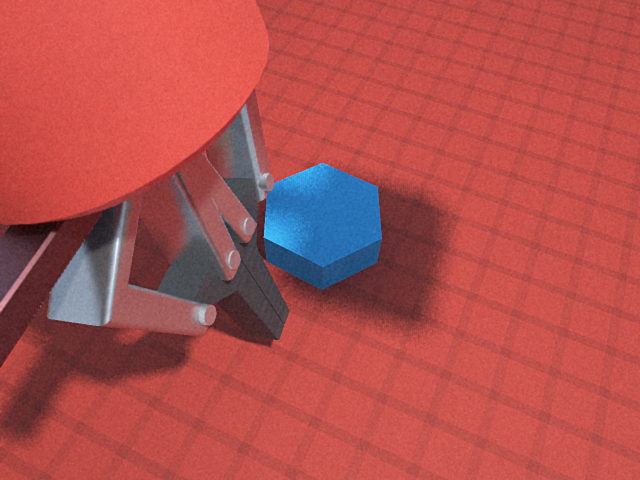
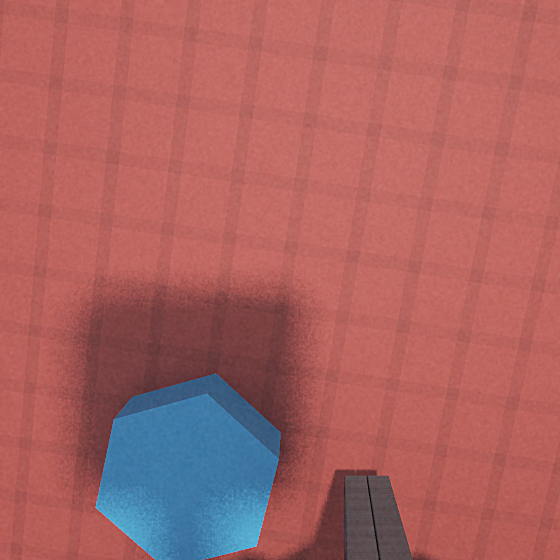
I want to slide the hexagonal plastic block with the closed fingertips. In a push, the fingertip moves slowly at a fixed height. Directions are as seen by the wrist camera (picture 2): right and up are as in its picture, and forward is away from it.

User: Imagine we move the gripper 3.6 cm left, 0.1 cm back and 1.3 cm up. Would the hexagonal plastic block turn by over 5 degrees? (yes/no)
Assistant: yes

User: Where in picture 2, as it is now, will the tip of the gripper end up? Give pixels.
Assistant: (213, 438)

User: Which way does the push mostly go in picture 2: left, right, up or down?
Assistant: left

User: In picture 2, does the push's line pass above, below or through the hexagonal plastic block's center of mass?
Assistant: Above it

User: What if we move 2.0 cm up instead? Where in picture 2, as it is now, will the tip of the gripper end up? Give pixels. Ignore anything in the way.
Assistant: (365, 406)

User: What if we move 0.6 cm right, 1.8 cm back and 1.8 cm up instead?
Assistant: (410, 439)

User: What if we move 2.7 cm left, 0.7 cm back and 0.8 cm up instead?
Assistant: (252, 470)
